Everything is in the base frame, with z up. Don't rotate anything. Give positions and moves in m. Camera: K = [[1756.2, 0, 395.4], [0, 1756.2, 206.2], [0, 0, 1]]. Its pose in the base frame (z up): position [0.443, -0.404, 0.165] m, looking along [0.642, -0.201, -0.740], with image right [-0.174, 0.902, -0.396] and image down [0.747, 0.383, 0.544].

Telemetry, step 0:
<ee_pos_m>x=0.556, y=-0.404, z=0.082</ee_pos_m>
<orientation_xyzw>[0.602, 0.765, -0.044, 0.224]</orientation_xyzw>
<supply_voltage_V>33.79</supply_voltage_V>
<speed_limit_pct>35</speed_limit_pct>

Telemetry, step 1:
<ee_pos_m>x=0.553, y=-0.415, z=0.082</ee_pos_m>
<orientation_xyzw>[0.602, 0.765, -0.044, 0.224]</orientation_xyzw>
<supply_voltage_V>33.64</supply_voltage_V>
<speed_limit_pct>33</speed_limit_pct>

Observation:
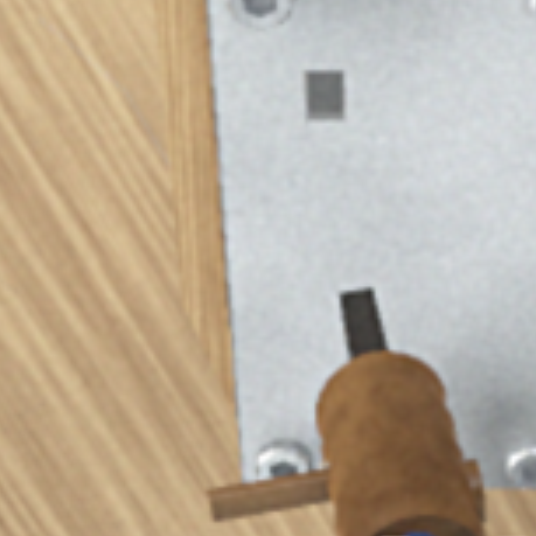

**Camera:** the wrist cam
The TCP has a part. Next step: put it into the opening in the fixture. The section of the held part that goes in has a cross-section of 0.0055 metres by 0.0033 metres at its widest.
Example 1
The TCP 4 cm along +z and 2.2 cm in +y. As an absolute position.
x=0.553, y=-0.393, z=0.122
